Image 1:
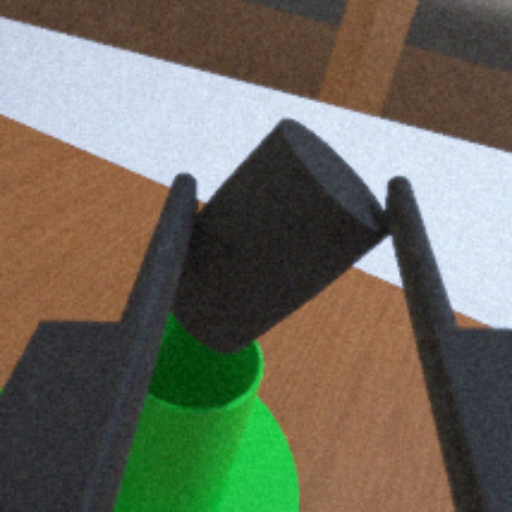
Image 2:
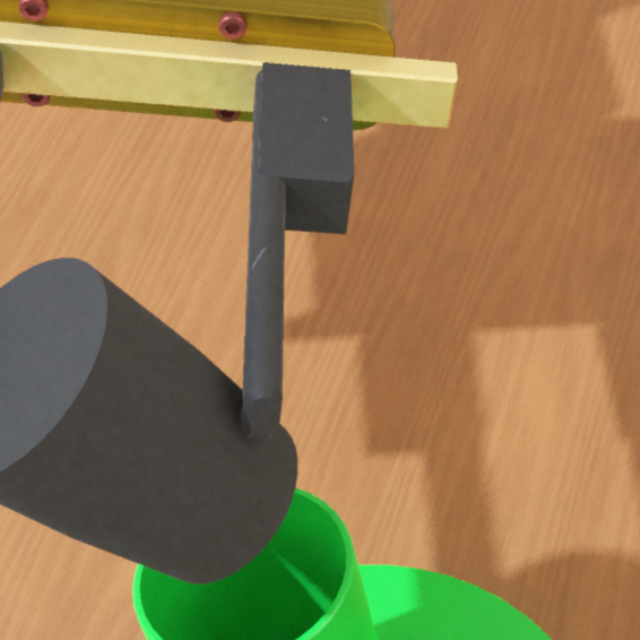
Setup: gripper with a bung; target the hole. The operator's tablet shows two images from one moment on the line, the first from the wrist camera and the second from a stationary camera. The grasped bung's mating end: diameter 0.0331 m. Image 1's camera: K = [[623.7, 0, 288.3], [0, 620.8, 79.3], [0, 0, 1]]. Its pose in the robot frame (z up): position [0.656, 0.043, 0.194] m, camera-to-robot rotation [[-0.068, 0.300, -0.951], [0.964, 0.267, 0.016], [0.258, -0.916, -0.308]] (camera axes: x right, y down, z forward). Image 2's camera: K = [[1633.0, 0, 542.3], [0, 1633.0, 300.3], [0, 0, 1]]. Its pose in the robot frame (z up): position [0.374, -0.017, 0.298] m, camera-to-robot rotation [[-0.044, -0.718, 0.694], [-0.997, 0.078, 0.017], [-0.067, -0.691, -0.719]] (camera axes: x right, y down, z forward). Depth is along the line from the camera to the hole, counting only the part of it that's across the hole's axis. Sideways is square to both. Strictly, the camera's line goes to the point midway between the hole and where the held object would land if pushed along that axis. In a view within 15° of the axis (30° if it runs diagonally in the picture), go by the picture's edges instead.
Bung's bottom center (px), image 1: (203, 300)
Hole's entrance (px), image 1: (192, 350)
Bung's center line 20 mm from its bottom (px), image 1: (261, 245)
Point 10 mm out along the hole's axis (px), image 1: (201, 318)
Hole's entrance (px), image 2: (243, 570)
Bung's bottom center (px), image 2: (227, 498)
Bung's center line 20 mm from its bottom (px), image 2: (137, 443)
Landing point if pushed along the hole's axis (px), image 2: (248, 560)
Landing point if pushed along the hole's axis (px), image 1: (188, 355)

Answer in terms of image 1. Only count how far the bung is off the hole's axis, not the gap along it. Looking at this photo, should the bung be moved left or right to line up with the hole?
It should be moved right.

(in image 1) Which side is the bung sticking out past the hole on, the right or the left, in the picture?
left

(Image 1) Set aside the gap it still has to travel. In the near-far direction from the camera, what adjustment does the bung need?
Move it farther from the camera.

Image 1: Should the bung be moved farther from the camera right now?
Yes

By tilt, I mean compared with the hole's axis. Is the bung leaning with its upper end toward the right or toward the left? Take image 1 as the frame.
Its upper end is leaning toward the right.

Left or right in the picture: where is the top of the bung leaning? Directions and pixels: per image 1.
Right

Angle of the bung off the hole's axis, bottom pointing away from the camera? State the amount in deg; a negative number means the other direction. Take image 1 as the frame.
-5.8

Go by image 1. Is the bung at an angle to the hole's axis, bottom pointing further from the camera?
No
